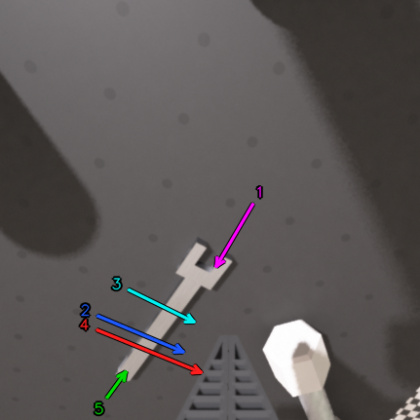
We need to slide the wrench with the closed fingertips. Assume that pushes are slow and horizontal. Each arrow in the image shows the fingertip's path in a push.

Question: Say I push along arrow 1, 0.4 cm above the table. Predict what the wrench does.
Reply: It slides along with almost no turn.
